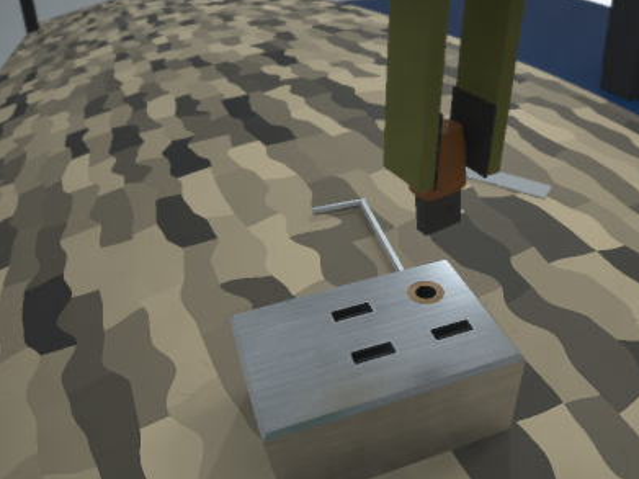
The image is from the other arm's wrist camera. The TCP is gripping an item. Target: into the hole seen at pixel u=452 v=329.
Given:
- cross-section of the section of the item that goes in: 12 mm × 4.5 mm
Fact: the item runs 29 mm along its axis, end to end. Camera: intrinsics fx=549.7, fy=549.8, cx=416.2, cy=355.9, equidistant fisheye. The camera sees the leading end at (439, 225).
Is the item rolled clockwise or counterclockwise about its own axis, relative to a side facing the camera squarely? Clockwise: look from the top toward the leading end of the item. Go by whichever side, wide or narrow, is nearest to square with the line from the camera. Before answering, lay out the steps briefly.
Across its leading end, its midline runs from (421, 233) to (456, 218)
Square to the camera, that would run from (417, 226) to (461, 225)
So it's rolled about 35° counterclockwise
=> counterclockwise
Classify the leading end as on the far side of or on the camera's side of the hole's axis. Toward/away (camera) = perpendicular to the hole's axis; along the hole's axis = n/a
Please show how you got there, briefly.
Leading end at (439, 225), hole at (452, 329)
Gap along the axis ≈ 30.7 mm
Pushed straight in, it lands at (435, 310)
Its miss has a component of 18.5 px away from the camera
Scale that way ≈ 2.2 px/mm
Offset = 18.5 / 2.2 = 8.4 mm
=> far side
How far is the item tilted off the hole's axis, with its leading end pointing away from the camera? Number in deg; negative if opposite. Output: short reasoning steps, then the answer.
If it were straight, the item would be seen about 58° from end-on
It's seen about 57° from end-on
Its top leans 58 - 57 = 1° towards the camera, so its leading end points away from the camera
=> 1
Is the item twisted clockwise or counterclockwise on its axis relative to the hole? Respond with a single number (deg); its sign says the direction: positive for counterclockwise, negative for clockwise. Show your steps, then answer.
Across its leading end, its midline runs from (421, 233) to (456, 218)
Matched to the hole, that would run from (419, 231) to (458, 220)
So it's rolled about 11° counterclockwise
=> 11
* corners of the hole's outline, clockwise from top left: (429, 329), (466, 319), (474, 329), (436, 340)
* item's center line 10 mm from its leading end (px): (438, 194)
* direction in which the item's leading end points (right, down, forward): [0.06, 0.69, 0.72]
